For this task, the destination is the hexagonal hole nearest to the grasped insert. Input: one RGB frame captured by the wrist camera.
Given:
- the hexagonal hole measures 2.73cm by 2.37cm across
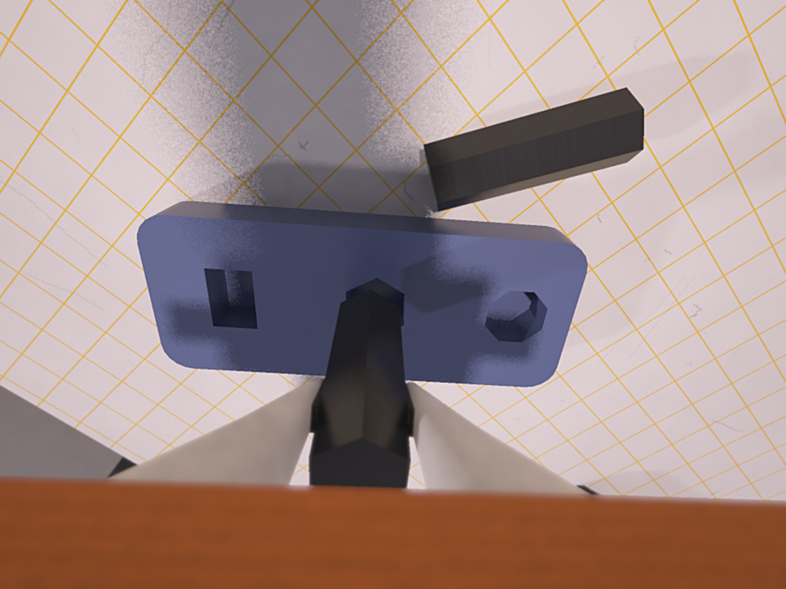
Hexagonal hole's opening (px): [375, 308]
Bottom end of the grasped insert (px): [369, 319]
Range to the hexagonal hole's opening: 16.0 cm
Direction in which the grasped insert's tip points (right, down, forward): [-0.03, -0.45, 0.89]
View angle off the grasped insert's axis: 30.5°
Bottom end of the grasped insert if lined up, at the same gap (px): [374, 323]
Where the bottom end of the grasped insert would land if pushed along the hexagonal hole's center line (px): [371, 304]
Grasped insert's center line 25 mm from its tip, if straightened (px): [364, 360]

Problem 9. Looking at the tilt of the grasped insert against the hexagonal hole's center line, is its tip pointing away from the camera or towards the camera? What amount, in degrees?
Away, 0.8°

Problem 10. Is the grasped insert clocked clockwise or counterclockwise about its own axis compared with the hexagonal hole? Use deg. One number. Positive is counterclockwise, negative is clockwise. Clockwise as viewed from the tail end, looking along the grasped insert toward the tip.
-0.9

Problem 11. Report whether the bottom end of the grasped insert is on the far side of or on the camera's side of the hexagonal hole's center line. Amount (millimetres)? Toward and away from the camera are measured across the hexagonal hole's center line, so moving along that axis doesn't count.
Camera's side, 1.5 mm

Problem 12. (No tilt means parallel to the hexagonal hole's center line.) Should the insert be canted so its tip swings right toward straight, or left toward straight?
Right
